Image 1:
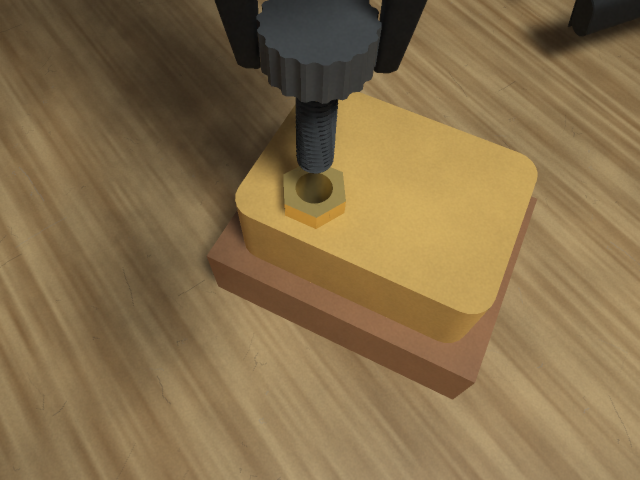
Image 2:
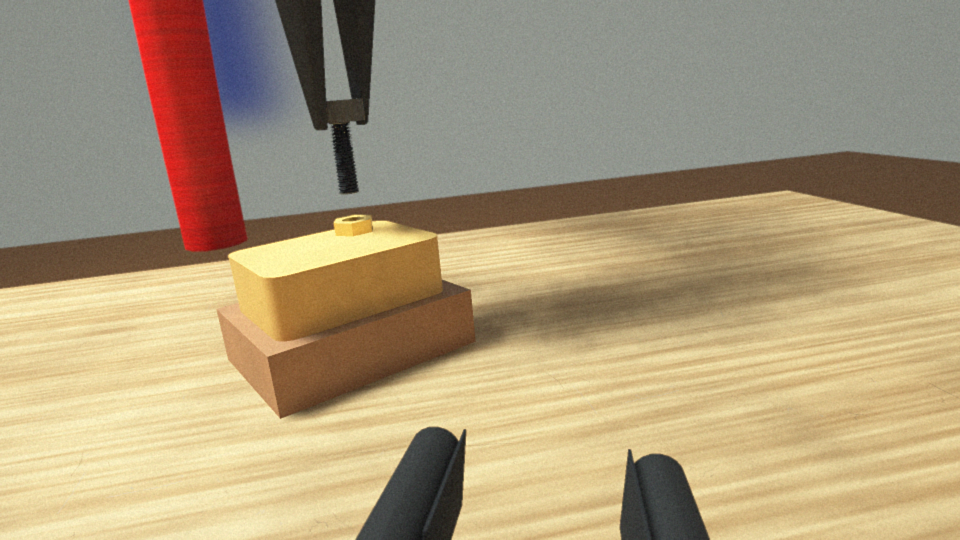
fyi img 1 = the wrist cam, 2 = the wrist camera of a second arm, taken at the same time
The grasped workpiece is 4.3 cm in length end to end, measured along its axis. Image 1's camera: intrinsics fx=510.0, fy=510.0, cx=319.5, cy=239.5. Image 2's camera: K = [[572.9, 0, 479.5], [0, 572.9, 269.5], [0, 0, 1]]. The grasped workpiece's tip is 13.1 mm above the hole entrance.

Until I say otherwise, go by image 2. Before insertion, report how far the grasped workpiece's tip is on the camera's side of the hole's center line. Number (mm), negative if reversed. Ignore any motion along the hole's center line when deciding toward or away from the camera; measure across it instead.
0.1
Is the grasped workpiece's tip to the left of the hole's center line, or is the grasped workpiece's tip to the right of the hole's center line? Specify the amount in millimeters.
0.2 mm right
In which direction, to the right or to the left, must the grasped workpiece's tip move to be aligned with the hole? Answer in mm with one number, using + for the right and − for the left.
-0.2
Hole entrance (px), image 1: [314, 187]
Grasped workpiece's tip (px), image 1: [315, 159]
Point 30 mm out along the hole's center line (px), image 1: [316, 116]
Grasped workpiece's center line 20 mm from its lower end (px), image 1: [316, 105]
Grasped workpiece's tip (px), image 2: [349, 192]
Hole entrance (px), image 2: [352, 219]
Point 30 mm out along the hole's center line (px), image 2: [343, 157]
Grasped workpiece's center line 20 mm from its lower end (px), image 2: [343, 150]
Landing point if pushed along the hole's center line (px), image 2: [353, 219]
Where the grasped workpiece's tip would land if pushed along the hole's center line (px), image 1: [314, 187]
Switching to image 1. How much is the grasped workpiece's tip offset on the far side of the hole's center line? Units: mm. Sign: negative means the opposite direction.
0.2
